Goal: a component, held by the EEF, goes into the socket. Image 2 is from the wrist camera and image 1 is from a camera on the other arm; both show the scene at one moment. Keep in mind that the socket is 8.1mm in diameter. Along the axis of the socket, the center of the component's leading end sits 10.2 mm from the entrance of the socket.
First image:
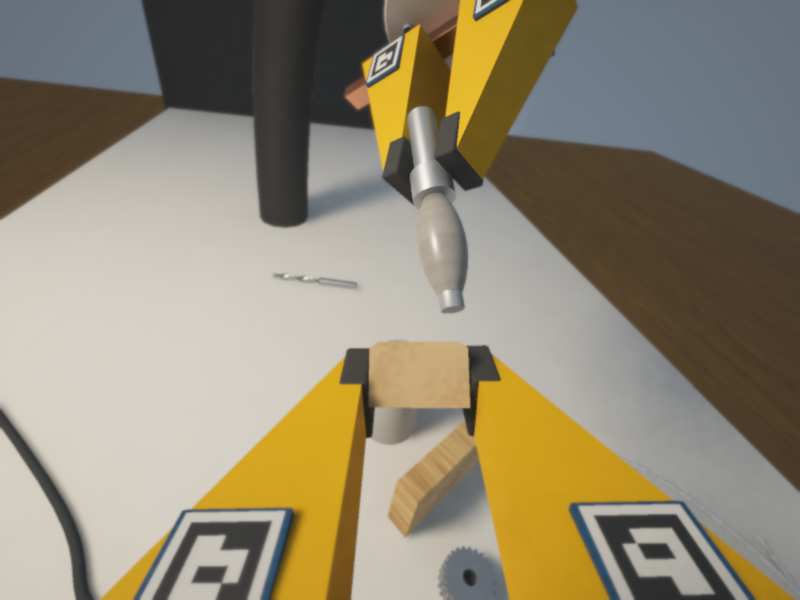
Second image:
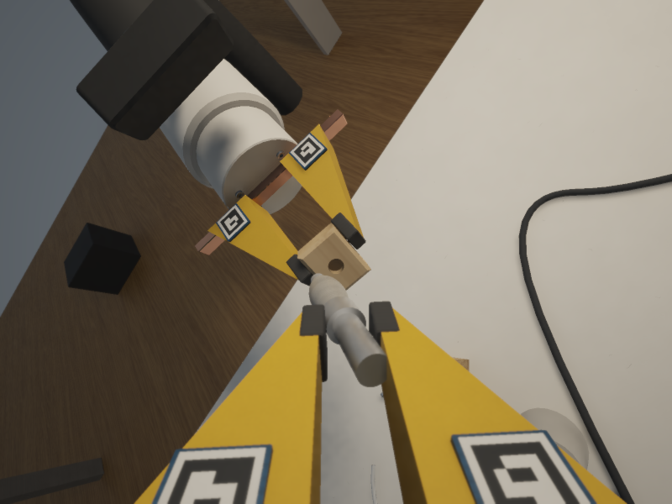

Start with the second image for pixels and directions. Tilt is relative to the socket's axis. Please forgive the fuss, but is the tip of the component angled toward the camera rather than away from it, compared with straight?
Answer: Yes
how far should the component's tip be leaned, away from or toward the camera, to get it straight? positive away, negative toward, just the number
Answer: +2°
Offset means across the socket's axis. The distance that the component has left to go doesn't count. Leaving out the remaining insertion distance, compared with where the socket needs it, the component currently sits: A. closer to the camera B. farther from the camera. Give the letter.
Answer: B
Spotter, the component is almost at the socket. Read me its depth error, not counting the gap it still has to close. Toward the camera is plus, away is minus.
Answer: -1 mm
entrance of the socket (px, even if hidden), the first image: (419, 347)
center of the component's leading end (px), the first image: (452, 310)
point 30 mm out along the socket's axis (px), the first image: (418, 249)
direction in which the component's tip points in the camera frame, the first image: [0.11, 0.94, -0.33]
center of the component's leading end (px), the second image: (317, 280)
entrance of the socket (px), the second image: (336, 266)
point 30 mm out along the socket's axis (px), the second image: (343, 287)
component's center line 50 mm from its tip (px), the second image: (349, 331)
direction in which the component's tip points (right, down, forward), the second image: [-0.26, -0.24, 0.94]
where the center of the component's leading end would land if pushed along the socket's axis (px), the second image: (316, 273)
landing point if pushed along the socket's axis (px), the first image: (453, 345)
